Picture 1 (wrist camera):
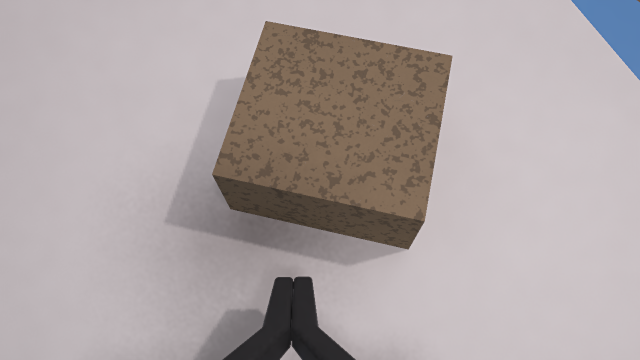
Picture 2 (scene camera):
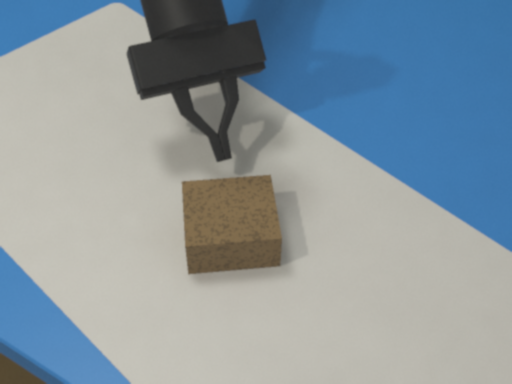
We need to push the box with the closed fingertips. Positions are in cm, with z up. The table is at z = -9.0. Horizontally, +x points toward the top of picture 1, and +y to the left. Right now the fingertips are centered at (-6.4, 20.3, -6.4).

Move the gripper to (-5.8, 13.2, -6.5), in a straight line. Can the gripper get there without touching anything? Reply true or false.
true

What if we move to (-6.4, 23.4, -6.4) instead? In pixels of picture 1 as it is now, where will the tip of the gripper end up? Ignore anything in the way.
(198, 288)
